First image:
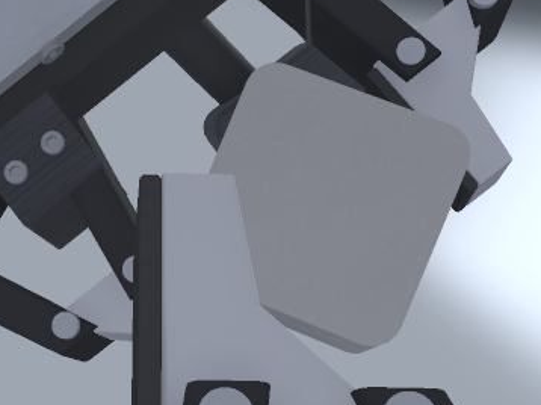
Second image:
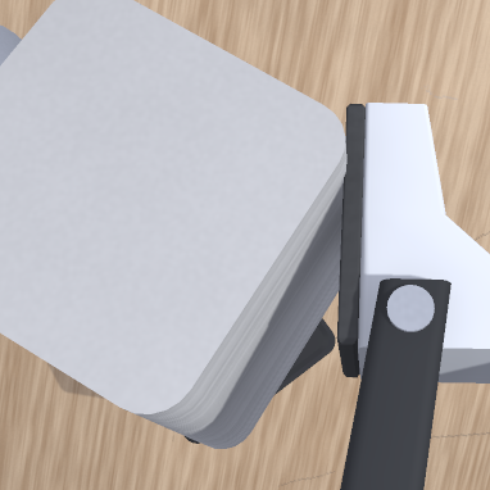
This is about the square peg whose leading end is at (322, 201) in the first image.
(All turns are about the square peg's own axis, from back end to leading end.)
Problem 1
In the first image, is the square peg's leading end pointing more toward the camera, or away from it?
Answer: toward
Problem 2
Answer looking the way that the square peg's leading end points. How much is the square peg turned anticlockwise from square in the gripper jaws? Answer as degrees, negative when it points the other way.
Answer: -29
